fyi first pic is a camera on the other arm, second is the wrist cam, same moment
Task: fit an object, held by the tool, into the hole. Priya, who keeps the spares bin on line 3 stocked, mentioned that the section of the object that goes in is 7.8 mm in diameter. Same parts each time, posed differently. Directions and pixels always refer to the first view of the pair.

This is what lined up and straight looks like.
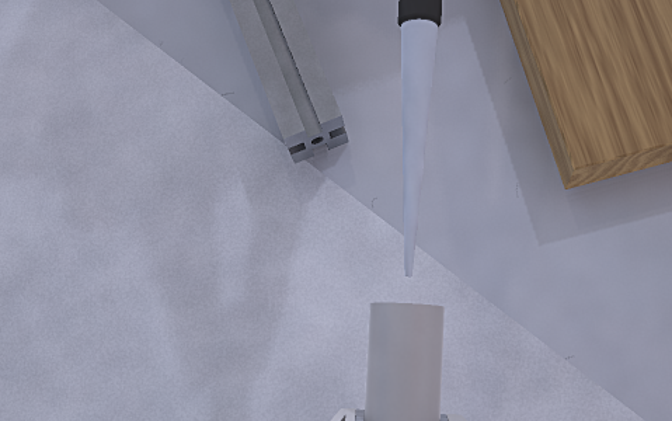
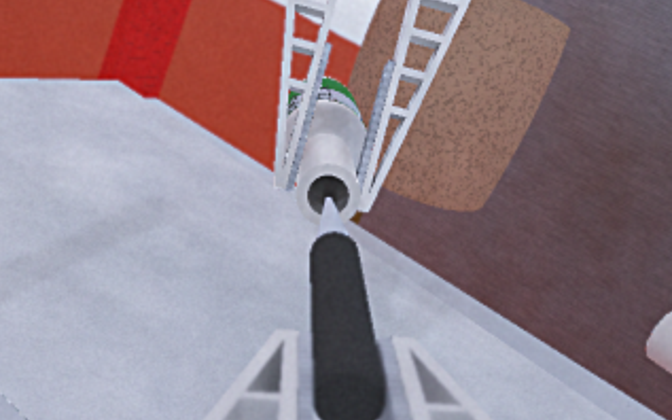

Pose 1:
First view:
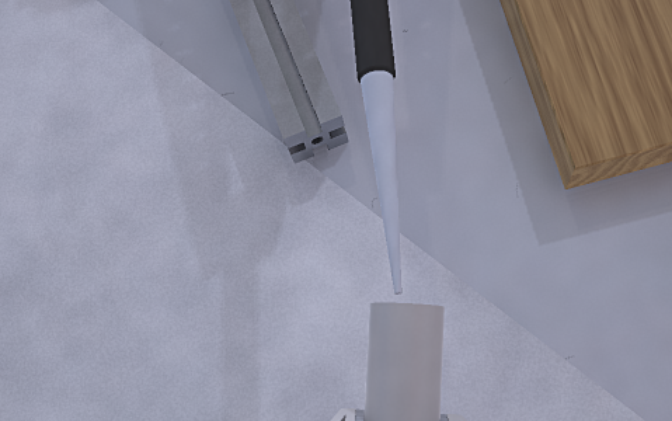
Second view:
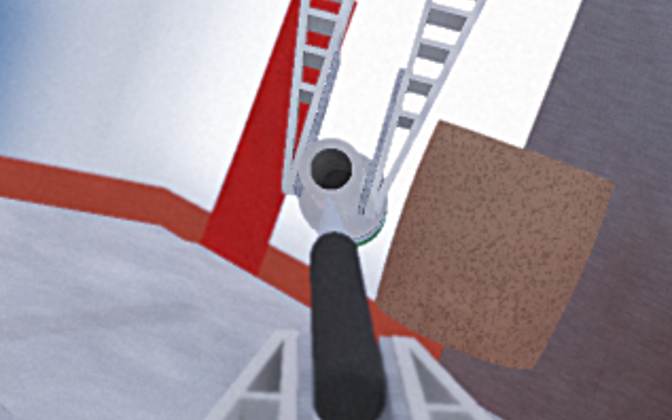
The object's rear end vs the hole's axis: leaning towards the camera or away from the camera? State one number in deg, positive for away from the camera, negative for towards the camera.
+13
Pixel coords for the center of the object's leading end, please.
(398, 293)

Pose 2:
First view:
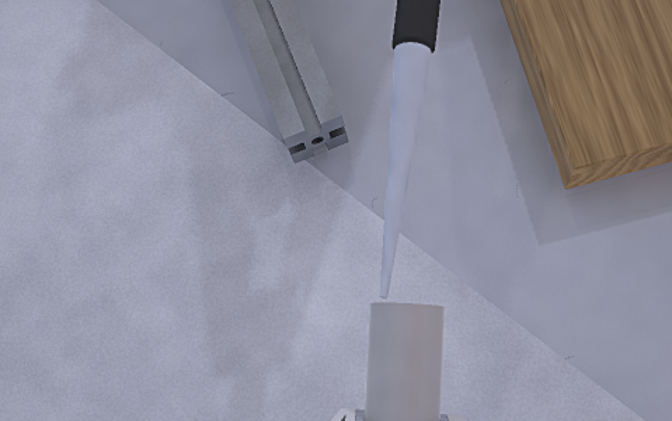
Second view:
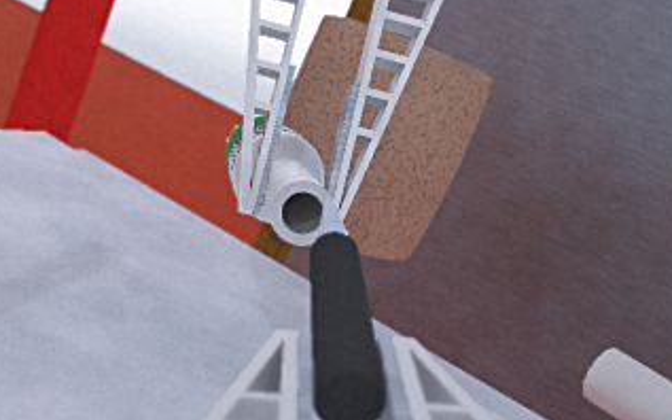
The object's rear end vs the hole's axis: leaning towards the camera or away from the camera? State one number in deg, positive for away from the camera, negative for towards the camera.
+5
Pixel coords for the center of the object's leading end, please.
(383, 297)
